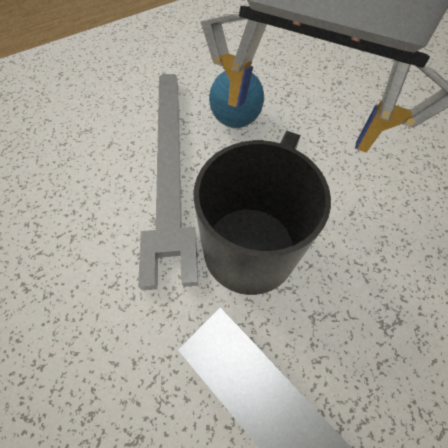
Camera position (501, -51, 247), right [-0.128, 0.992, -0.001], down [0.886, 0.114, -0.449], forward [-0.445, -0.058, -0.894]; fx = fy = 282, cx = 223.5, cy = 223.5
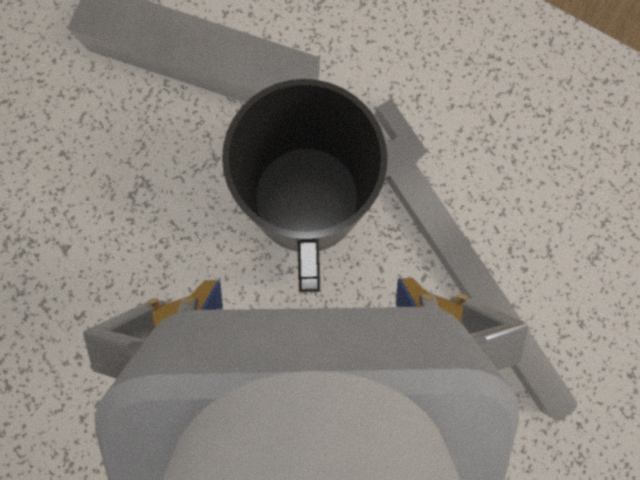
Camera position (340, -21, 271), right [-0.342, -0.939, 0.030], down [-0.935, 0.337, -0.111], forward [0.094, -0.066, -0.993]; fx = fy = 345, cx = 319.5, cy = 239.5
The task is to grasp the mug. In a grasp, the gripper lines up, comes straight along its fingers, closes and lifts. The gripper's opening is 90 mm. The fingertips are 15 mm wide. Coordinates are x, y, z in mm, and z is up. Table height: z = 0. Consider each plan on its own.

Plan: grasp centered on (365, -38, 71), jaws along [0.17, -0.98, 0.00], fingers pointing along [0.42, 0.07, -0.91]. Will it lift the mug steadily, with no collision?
Yes.

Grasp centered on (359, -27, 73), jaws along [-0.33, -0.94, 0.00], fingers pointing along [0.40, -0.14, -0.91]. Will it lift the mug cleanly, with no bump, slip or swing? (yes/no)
yes

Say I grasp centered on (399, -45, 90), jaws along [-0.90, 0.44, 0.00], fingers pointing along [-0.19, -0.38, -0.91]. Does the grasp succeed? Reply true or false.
true
